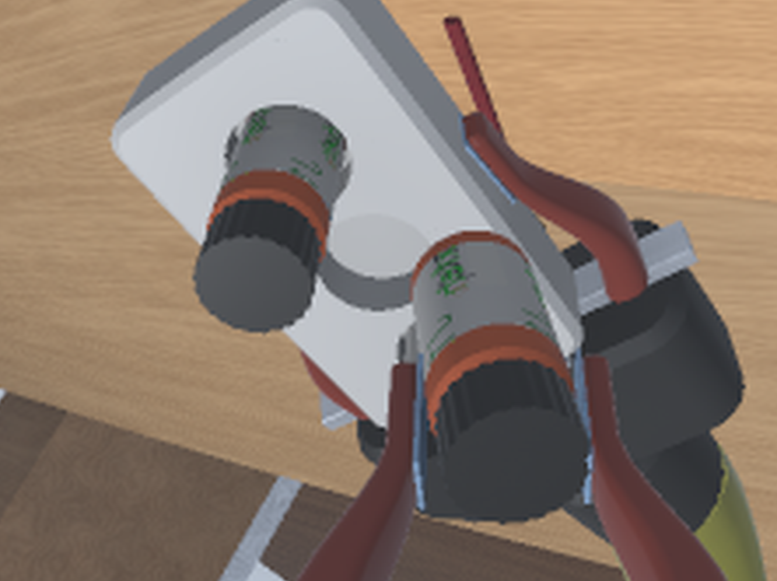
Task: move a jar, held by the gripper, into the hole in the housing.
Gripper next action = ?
Tilt the jar's rear end 6 deg to the left and 9 deg away from the viewer, pivoting on its leading end. Move the jar 19.5 mm to the left and 20.5 mm away from the viewer. Then push it straight in.
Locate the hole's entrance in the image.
[375, 264]
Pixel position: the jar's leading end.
[470, 280]
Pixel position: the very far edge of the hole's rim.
[374, 310]
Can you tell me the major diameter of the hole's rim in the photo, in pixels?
121 px
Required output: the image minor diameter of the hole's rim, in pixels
96 px
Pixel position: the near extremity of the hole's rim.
[377, 214]
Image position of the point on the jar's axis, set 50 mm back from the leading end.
[513, 447]
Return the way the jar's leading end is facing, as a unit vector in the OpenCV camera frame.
[-0.15, -0.56, 0.82]
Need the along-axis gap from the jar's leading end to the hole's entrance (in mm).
30.1 mm
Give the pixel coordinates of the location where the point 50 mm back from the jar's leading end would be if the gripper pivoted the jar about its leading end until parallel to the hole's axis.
[471, 485]
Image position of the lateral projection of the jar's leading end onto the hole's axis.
[364, 354]
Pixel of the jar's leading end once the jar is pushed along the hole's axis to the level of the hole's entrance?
[470, 193]
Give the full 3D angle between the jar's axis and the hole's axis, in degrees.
11 deg
